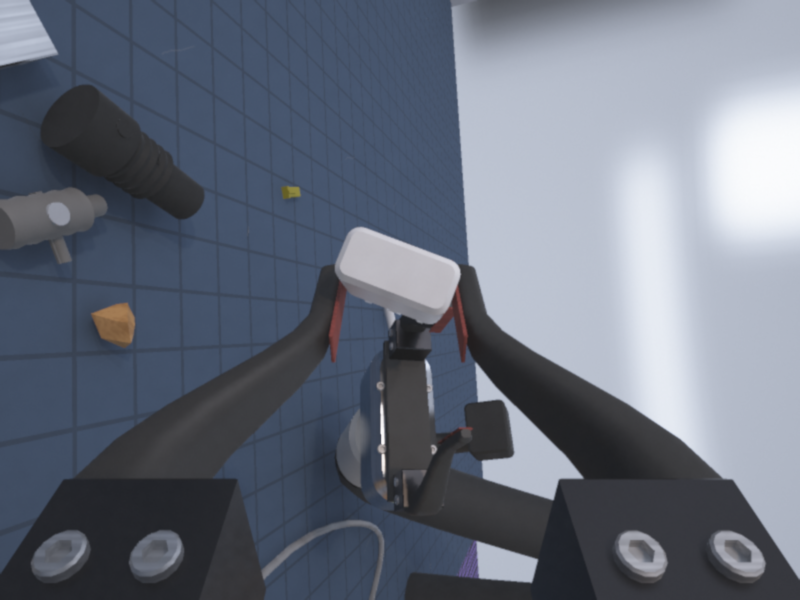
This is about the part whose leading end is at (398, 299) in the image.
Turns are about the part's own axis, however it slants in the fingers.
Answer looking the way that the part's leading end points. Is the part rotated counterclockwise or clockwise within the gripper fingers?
Clockwise
